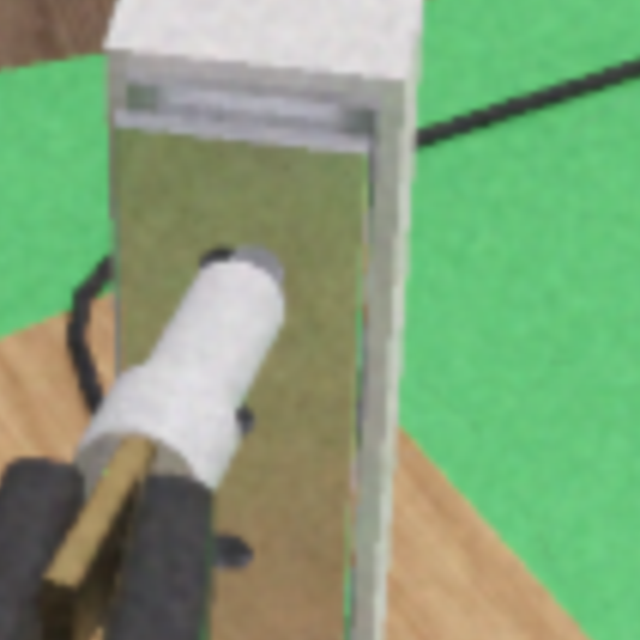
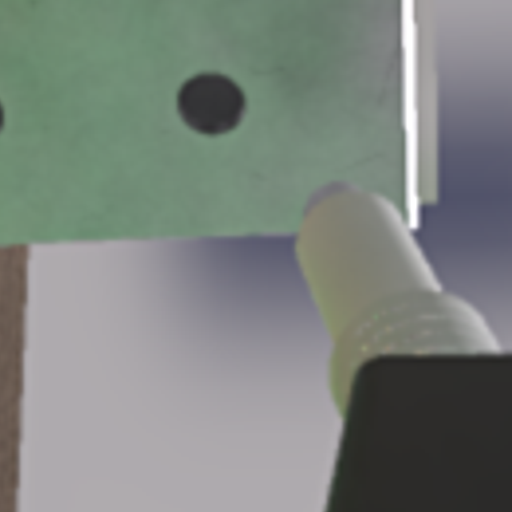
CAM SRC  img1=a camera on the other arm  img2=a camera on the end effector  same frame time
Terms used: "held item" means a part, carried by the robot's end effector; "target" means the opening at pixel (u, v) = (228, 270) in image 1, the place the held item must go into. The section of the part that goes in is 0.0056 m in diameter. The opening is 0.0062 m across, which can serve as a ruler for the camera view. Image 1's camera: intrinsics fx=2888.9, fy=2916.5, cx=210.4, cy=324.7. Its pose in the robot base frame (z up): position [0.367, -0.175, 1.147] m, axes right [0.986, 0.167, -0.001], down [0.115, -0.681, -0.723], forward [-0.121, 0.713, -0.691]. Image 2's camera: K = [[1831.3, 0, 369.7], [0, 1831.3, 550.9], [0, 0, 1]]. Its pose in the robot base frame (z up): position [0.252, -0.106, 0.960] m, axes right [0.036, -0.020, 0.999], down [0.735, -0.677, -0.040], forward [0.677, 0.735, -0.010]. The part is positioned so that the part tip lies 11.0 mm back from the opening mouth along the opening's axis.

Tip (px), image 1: [256, 269]
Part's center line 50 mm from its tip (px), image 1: [93, 565]
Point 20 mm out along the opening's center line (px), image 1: [194, 407]
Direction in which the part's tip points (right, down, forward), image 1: [0.28, -0.50, 0.82]
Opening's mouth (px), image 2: [211, 104]
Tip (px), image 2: [335, 210]
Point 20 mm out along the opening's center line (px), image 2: [200, 227]
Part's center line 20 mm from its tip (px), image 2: [387, 317]
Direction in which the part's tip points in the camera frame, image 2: [-0.21, -0.56, 0.80]
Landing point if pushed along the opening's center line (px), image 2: [334, 144]
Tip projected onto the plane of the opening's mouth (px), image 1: [273, 195]
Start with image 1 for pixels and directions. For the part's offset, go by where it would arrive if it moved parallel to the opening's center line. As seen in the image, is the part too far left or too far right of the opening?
Too far right
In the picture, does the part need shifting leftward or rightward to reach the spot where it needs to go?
It needs shifting leftward.
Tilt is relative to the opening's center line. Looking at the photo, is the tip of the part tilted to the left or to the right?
To the right.
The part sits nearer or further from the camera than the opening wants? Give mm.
Nearer, 11 mm.
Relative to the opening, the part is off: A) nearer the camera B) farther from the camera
A
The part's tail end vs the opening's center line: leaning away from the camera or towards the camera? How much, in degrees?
Towards, 10.3°
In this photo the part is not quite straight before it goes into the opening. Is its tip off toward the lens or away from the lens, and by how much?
Away from the lens, 10.3°
